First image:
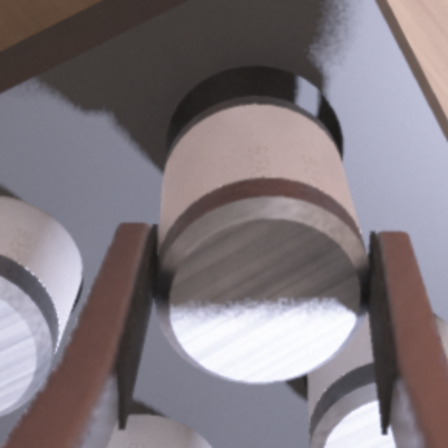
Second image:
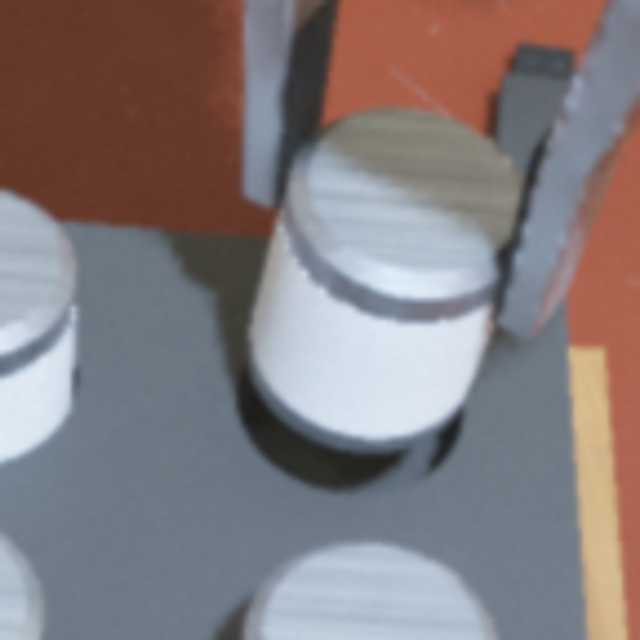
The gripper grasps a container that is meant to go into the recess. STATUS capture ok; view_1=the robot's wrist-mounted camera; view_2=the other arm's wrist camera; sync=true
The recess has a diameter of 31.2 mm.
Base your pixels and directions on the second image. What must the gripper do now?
Swing the container's tail end 4° to the left and 3° away from the viewer, pivoting on its leading end. Then guide it straight in.
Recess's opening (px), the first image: (255, 148)
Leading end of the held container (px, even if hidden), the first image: (252, 171)
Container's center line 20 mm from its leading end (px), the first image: (259, 235)
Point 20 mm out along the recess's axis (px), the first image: (250, 204)
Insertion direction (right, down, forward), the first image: [-0.05, -0.30, 0.95]
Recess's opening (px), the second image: (349, 402)
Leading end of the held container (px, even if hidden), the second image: (354, 367)
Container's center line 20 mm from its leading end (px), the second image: (386, 274)
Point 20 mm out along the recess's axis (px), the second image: (369, 305)
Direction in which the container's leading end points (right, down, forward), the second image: [-0.11, 0.51, 0.86]
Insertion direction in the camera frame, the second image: [-0.05, 0.56, 0.83]
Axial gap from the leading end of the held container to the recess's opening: 0.79 cm
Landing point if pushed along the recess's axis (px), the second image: (347, 404)
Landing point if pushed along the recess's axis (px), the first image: (254, 151)
